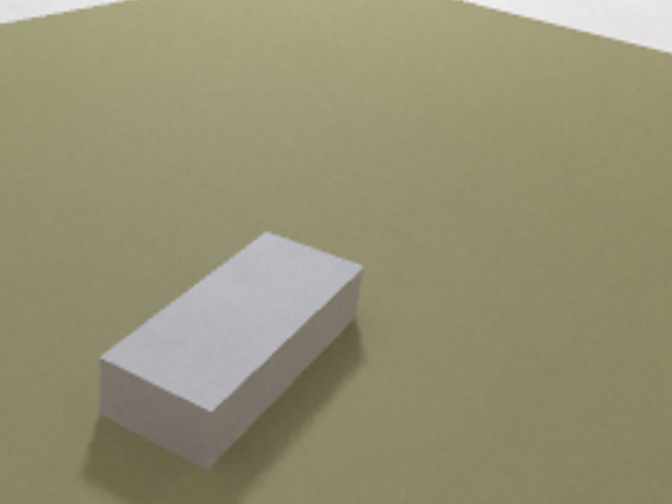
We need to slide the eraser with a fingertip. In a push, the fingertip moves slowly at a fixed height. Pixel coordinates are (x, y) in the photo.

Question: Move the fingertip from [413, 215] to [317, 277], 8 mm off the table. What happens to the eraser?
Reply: It slides along with almost no turn.
